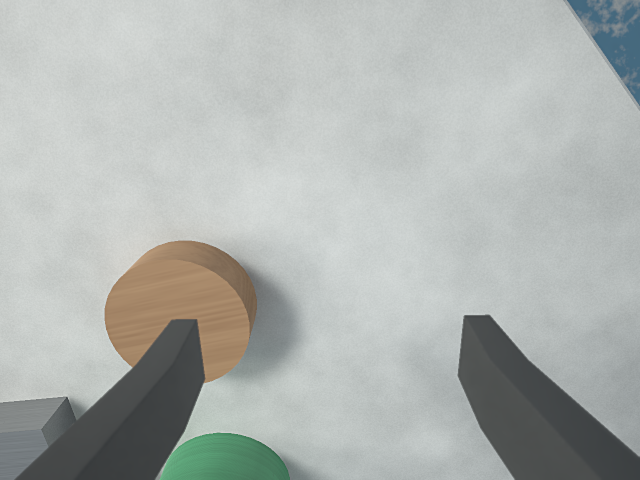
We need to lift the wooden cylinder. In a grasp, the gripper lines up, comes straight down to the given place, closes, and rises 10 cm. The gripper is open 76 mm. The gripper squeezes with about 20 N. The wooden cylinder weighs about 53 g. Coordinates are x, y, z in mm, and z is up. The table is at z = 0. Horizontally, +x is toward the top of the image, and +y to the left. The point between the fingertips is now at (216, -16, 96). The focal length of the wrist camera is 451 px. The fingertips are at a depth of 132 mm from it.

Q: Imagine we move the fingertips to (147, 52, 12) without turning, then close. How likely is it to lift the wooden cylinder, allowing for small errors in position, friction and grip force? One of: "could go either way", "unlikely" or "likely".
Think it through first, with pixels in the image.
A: Open fingertips: (126, 368) and (270, 366)
Their height above the table: 12 mm
Way in: clear.
The fingers overlap it by 12 mm from their tips.
They meet a corner or a slope.
That's too steep for friction to hold.
Answer: unlikely
